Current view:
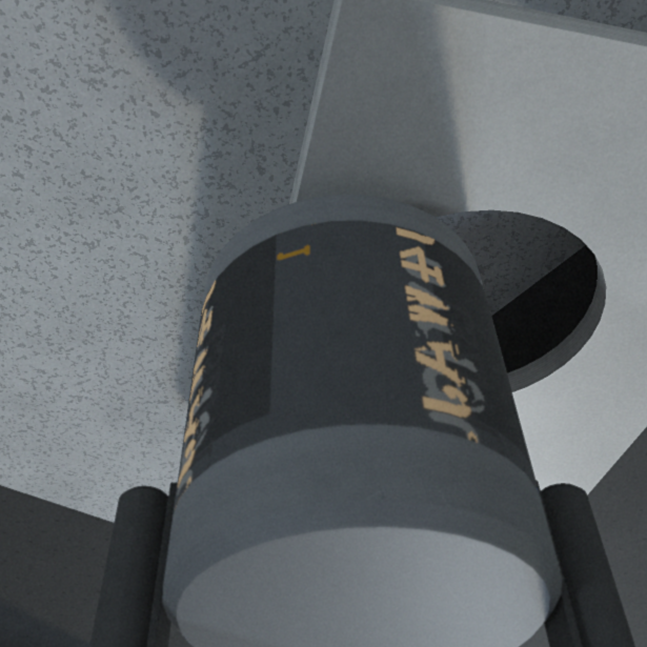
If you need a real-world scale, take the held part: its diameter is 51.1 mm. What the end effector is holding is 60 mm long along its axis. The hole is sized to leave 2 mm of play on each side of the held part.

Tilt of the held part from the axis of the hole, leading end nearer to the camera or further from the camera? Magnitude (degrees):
Further, 0.8 degrees
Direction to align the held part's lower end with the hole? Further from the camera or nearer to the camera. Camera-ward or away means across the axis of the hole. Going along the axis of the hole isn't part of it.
Further
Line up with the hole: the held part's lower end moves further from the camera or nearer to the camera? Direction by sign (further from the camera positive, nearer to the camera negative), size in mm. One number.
+15
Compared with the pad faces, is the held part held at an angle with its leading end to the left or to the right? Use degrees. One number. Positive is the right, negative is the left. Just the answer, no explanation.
0.0
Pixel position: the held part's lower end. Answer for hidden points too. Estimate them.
[342, 300]
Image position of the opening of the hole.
[465, 319]
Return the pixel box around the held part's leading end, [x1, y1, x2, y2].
[216, 198, 468, 382]
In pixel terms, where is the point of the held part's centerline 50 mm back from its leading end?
[357, 550]
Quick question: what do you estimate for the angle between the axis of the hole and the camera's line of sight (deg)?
47.0 degrees
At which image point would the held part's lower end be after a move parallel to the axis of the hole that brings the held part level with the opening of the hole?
[341, 283]
